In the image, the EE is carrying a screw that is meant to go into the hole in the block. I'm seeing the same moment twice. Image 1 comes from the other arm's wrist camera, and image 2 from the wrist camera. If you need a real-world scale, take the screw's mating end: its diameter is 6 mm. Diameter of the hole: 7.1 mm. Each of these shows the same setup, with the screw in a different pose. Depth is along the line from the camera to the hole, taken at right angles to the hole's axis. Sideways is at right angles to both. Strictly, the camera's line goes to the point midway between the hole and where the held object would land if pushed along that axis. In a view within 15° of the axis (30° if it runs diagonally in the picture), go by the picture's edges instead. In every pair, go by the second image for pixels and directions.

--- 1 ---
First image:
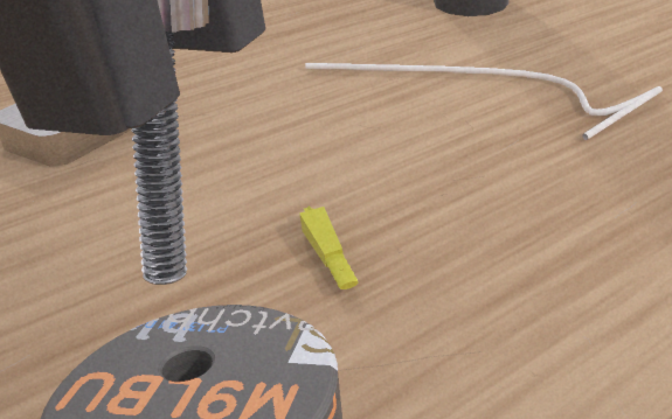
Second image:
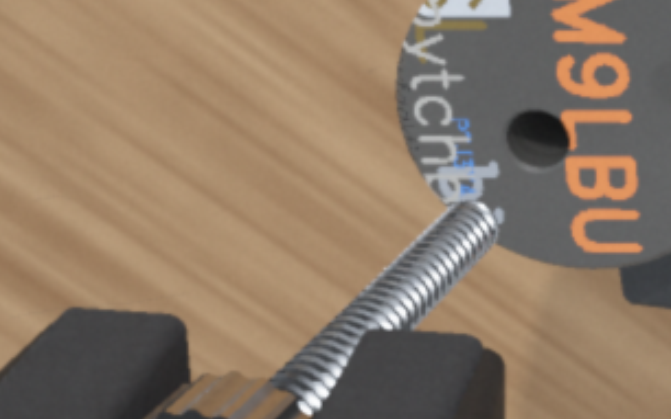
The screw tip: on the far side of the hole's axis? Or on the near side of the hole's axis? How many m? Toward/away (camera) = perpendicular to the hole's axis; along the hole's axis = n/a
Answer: Far side, 0.0028 m

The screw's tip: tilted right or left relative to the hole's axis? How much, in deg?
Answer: Right, 8°

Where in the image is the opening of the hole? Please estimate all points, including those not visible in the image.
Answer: (537, 141)

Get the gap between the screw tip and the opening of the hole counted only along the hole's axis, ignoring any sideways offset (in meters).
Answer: 0.0145 m

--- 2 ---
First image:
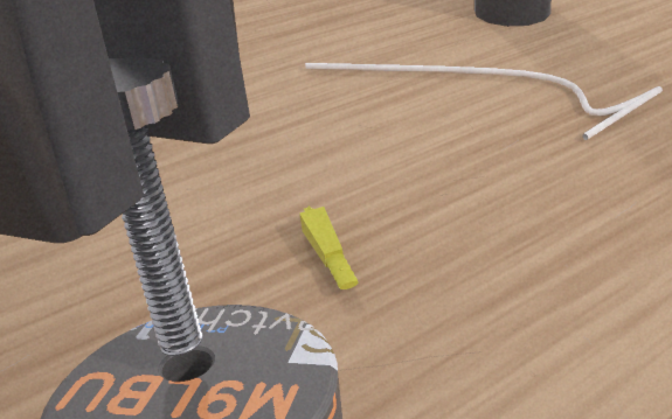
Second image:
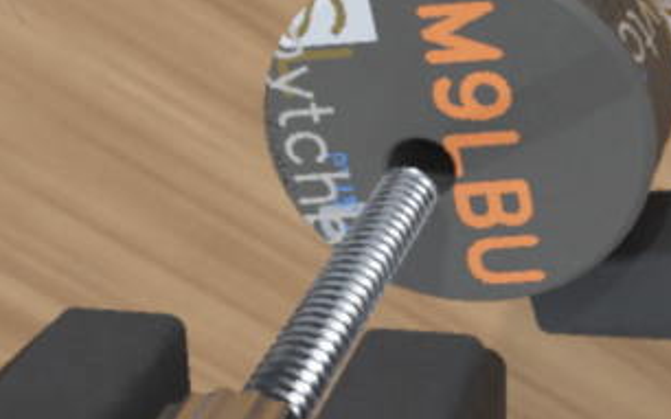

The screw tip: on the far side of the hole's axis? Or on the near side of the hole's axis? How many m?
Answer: Near side, 0.0002 m

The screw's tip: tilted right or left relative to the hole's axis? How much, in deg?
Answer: Left, 2°

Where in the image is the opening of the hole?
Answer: (420, 170)

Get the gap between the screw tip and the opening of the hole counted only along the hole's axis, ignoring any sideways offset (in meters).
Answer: 0.0040 m

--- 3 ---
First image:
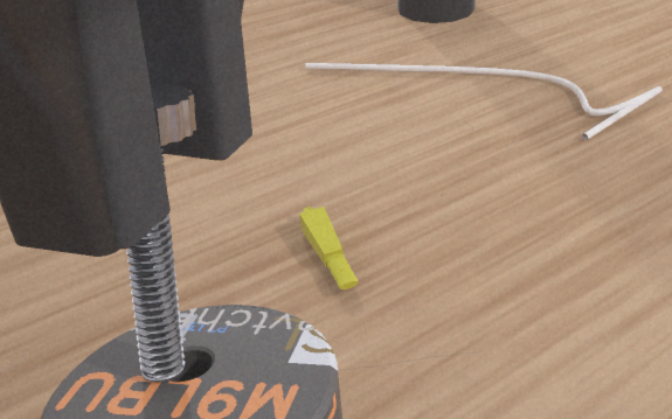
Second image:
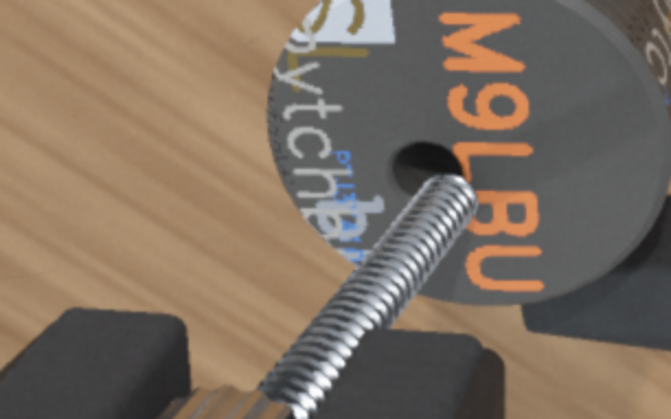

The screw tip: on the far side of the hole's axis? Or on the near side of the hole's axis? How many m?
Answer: Far side, 0.0009 m

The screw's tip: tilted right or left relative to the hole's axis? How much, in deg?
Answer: Right, 7°

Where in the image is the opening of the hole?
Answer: (426, 174)

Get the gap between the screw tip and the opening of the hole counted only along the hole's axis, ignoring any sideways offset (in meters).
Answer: 0.0005 m

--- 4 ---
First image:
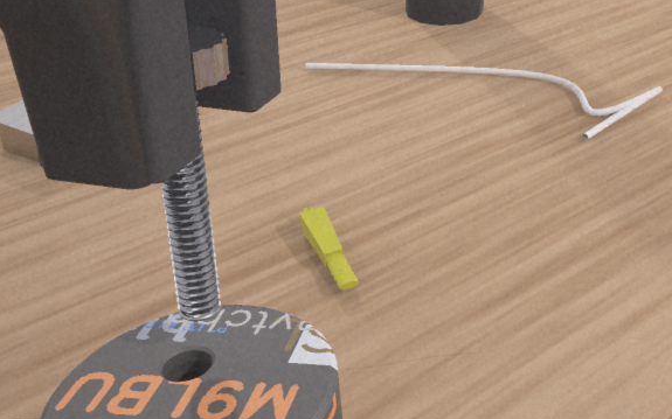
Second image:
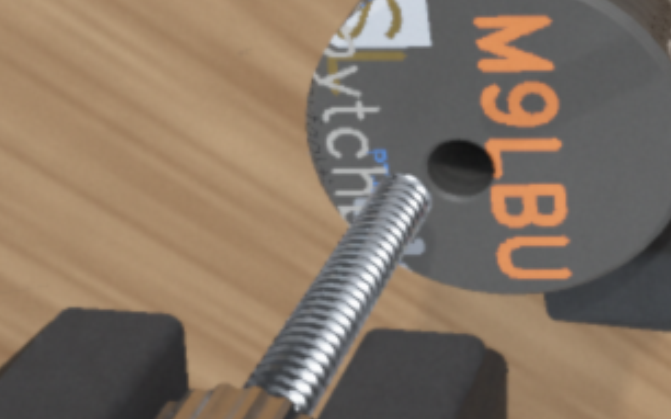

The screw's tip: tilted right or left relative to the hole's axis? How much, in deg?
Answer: Right, 3°

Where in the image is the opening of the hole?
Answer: (460, 170)

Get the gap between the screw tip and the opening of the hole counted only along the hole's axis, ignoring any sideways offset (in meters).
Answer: 0.0072 m

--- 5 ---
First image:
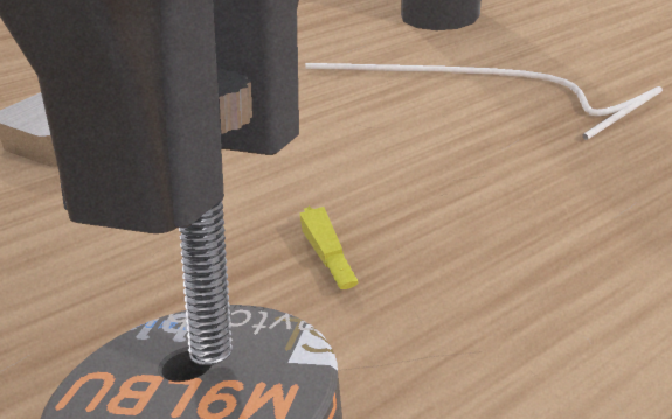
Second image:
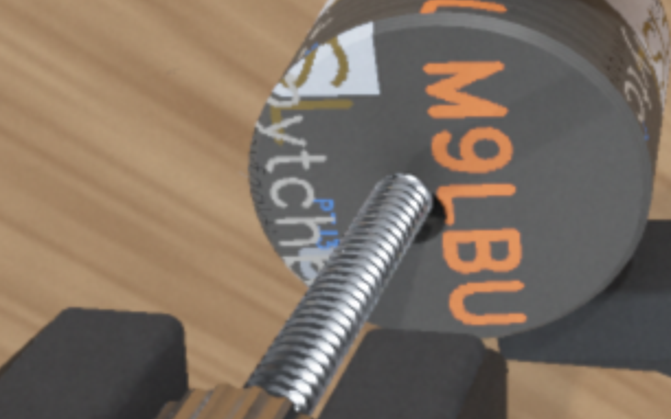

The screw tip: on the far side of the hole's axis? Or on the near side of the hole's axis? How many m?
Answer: Near side, 0.0040 m

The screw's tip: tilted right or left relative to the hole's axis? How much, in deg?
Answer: Right, 6°

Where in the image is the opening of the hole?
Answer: (410, 218)

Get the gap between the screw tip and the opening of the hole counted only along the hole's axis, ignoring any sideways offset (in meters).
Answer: 0.0024 m

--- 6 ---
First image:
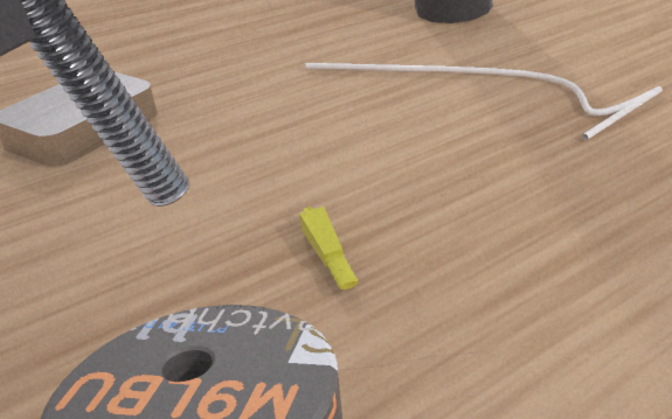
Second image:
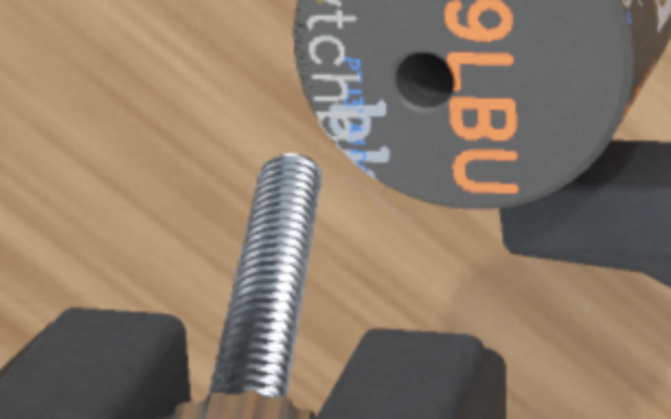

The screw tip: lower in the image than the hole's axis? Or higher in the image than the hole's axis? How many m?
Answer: Higher, 0.0013 m

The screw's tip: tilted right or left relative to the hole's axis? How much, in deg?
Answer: Left, 17°

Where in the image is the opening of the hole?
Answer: (423, 81)

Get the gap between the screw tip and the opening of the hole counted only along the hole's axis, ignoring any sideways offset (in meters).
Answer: 0.0285 m
